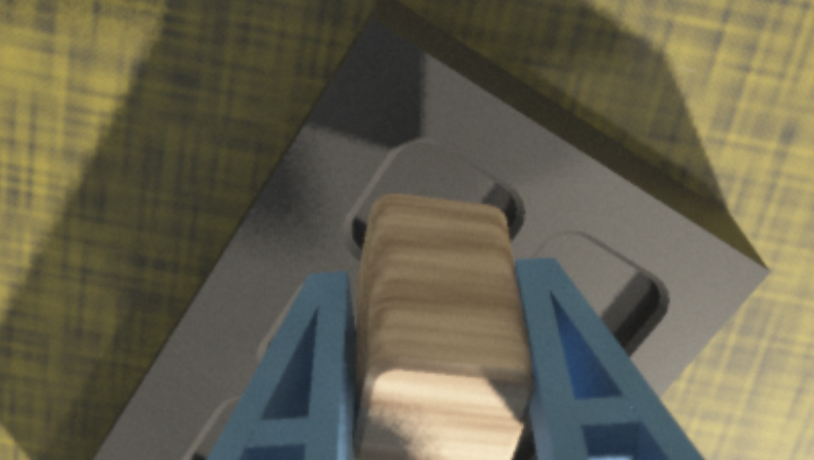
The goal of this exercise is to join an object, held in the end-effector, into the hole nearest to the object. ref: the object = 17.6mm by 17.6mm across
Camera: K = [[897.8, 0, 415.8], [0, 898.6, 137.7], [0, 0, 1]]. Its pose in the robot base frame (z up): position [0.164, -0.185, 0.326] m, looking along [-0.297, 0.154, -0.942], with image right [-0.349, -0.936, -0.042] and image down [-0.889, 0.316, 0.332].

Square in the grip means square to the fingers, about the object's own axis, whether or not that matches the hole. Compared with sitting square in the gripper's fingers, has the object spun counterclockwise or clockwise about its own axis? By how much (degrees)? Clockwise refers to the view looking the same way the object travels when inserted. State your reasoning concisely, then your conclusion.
Across its tip, its midline runs from (370, 241) to (488, 254)
Square in the fingers, that would run from (370, 251) to (490, 244)
So it's rolled about 13° clockwise
So: 13° clockwise
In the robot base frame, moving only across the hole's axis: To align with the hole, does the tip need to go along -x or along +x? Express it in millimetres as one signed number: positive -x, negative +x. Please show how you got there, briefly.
Move right ≈ 0.2 mm, along [-0.40, -0.92, 0.00]
Move to the far side ≈ 3.1 mm, along [-0.92, 0.40, 0.00]
x: 0.2 × -0.4 + 3.1 × -0.92 = -2.9 mm
So: 2.9
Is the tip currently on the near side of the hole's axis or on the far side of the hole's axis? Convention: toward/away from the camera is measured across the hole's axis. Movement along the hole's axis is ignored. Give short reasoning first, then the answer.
Tip at (430, 247), hole at (432, 223)
Gap along the axis ≈ 14.3 mm
Pushed straight in, it lands at (432, 204)
Its miss has a component of 19.3 px to the near side
Scale that way ≈ 6.22 px/mm
Offset = 19.3 / 6.22 = 3.1 mm
So: Near side
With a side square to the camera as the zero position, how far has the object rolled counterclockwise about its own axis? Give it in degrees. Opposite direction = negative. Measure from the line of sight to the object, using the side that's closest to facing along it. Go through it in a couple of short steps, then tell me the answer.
Across its tip, its midline runs from (370, 241) to (488, 254)
Square to the camera, that would run from (370, 251) to (490, 244)
So it's rolled about 13° clockwise
So: -13
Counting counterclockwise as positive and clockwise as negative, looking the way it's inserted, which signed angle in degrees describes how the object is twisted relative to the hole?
23°
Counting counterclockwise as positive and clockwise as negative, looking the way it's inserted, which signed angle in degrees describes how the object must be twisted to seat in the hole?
-23°
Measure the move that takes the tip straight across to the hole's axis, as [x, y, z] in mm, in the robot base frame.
[-2.9, 1.1, 0.0]
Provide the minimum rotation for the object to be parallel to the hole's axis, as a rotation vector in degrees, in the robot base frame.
[1, 15, 0]
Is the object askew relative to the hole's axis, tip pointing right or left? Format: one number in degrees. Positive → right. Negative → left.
-5
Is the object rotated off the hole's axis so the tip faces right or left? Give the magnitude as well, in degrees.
5° left
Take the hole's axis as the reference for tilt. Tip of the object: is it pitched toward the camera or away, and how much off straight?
Toward, 14°
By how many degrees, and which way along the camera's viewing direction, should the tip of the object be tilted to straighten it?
14° away from the camera
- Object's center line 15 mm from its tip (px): (435, 331)
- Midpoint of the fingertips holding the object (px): (433, 299)
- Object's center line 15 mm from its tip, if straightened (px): (426, 305)
